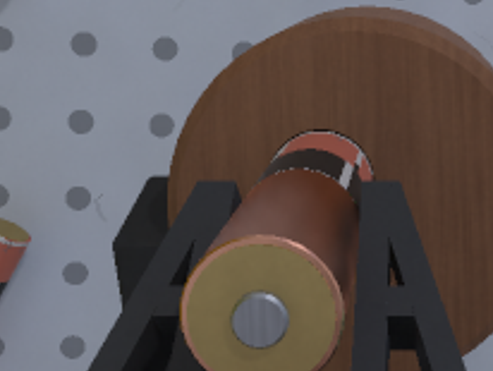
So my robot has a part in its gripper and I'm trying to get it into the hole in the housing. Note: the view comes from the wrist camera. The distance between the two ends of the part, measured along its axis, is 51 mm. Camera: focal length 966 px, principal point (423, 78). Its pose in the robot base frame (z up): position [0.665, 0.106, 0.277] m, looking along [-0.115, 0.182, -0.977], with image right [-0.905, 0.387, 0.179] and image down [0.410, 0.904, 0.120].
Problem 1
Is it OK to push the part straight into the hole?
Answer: Yes. It's lined up and straight, so slide it straight in.

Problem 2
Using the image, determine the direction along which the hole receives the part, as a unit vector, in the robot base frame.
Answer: [-0.16, 0.07, -0.98]

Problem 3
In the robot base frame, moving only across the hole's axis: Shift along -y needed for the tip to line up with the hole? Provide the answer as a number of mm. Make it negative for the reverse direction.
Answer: 0.0

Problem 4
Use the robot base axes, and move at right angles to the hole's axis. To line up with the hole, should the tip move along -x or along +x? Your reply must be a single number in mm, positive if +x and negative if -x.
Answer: +0.1

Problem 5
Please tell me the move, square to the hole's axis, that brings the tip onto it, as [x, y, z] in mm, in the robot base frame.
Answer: [0.1, 0.0, 0.0]

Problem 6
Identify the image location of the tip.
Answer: (321, 181)

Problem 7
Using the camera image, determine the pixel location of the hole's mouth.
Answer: (320, 182)

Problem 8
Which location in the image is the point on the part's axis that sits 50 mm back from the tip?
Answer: (261, 316)

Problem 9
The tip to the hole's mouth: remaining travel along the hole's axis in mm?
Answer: Hard to tell from nearly end-on: roughly 0 to 9 mm. A side view would help.

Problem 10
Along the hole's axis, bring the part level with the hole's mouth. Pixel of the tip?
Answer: (321, 181)

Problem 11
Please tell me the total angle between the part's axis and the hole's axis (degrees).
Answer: 0°
